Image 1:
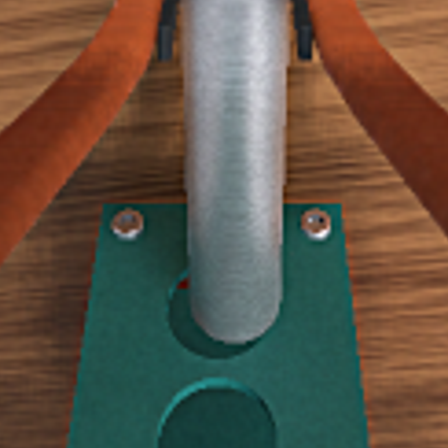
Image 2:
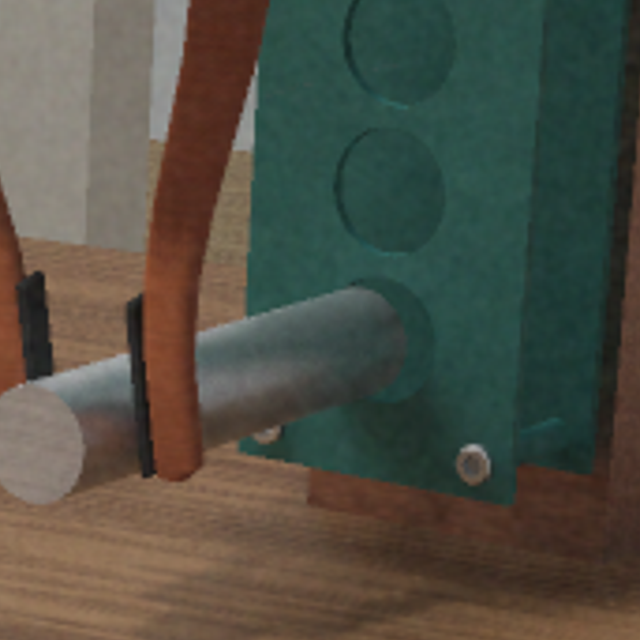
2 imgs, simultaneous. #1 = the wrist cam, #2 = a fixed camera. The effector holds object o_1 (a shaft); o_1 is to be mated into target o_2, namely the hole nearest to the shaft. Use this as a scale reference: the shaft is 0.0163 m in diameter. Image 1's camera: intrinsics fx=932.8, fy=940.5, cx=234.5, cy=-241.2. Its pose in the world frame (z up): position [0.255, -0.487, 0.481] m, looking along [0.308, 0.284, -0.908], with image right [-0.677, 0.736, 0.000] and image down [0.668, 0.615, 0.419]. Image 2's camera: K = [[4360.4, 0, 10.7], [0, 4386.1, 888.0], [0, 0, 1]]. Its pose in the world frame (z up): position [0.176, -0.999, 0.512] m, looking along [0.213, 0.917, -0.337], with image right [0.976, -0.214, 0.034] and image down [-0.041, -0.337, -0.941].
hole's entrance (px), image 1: (219, 305)
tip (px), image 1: (234, 298)
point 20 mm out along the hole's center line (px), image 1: (218, 227)
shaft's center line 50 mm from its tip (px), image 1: (234, 84)
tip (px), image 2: (359, 341)
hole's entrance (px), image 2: (379, 340)
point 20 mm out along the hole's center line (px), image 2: (310, 362)
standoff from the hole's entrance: 1.3 mm
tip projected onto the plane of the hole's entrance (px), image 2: (363, 340)
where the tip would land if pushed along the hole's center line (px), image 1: (234, 302)
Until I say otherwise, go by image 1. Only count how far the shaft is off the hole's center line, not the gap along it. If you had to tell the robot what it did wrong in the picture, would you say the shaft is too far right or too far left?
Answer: I'd say it's too far right.
